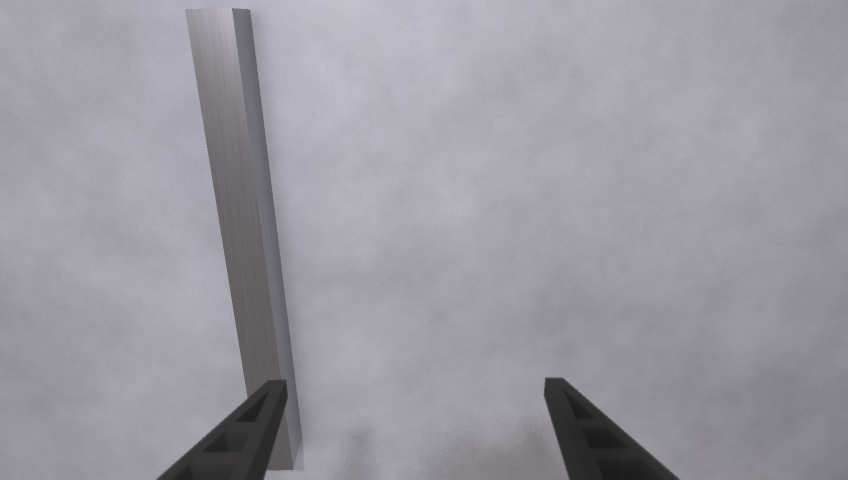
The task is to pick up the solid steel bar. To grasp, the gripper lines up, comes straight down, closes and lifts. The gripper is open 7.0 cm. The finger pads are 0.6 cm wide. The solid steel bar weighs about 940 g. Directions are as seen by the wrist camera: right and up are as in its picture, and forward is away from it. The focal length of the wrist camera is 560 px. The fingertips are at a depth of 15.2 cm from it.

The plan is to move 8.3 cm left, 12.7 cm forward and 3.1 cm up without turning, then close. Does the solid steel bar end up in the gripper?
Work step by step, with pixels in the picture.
Open fingertips: [183, 258] and [323, 258]
Their height above the table: 1.3 cm
Way in: clear.
The fingers overlap it by 1.4 cm from their tips.
Width at the pads: 1.8 cm
Once gripped, the pads press on it head-on.
Weight: about 940 g
Center of mass: [255, 265], 0.4 cm horizontally from the middle of where it's gripped
The pads can hold that.
Answer: Yes
